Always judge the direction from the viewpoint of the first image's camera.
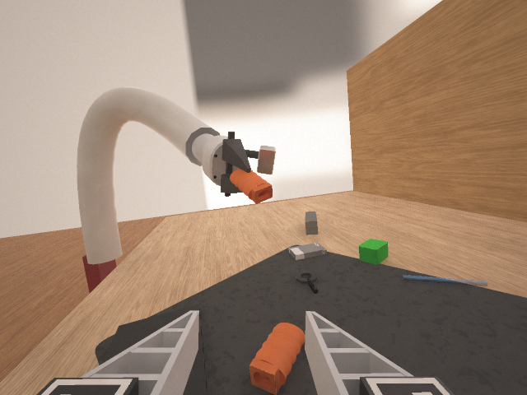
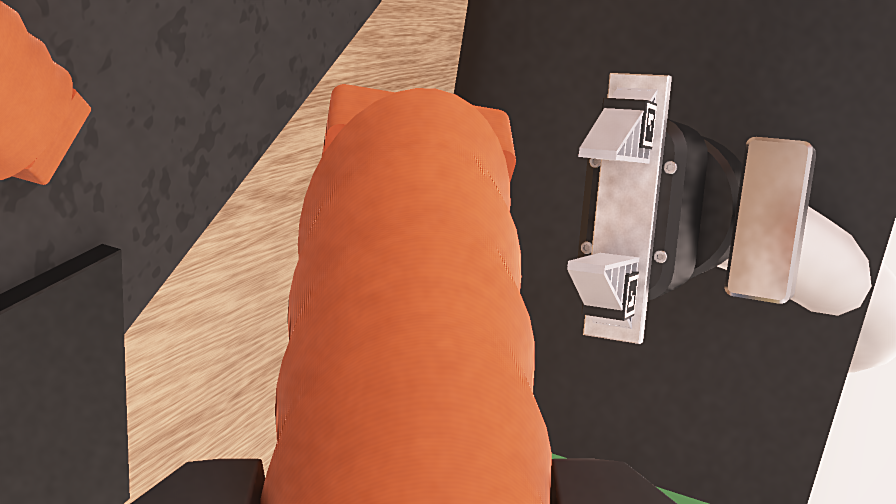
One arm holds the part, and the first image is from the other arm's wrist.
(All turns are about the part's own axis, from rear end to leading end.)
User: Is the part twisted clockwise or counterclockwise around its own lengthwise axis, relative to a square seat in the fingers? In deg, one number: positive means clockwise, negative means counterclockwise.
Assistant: -12
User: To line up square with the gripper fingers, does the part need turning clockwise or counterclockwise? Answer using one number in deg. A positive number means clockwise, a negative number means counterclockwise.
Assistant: 12
